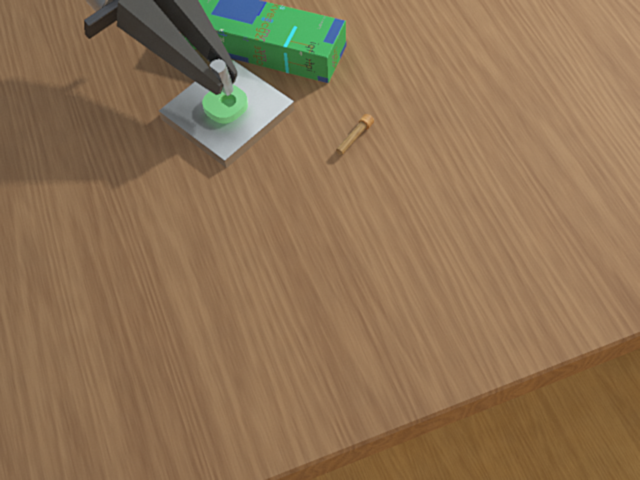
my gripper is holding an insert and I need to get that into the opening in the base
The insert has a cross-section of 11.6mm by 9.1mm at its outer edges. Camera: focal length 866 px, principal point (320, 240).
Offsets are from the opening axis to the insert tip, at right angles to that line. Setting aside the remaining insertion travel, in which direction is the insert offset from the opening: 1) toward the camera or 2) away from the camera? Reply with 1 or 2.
1
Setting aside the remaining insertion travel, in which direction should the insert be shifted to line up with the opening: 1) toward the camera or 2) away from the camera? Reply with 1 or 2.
2
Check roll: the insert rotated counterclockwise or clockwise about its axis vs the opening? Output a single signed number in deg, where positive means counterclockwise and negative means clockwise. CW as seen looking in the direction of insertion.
-2.3
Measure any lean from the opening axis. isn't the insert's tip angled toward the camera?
no
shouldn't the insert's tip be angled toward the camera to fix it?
yes
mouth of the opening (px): (227, 100)
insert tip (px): (226, 89)
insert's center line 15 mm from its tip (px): (221, 77)
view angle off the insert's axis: 38.4°
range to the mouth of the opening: 66.8 cm
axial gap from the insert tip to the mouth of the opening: 1.58 cm
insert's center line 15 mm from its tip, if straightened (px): (223, 75)
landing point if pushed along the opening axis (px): (228, 103)
